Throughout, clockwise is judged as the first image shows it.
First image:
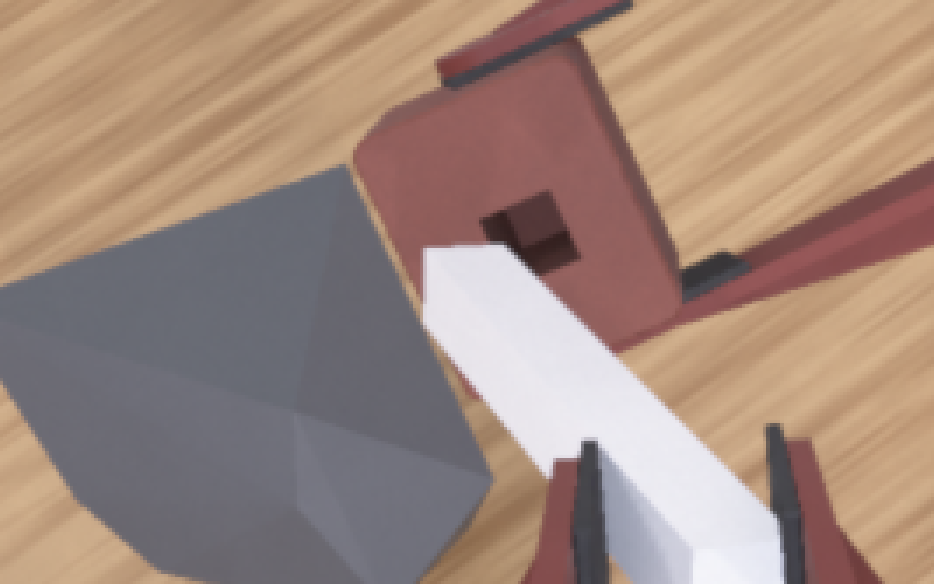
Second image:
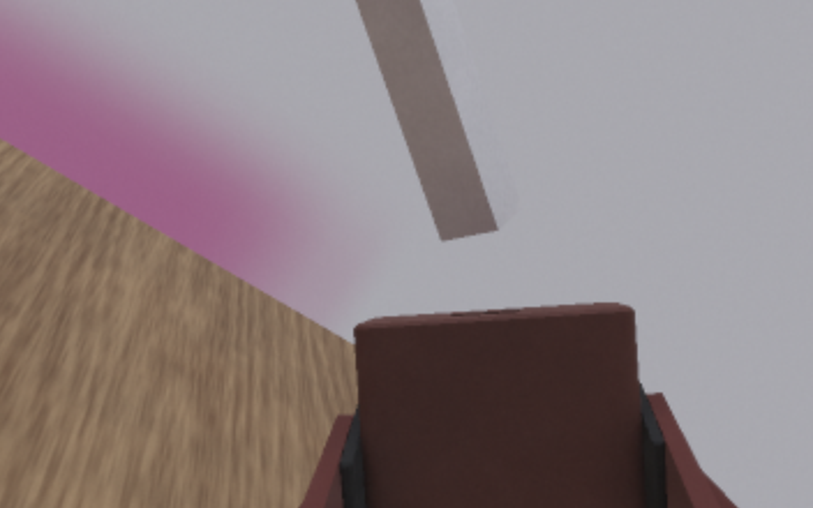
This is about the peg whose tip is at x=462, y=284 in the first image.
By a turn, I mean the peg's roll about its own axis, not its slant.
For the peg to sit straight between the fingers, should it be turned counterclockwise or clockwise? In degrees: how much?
9° counterclockwise
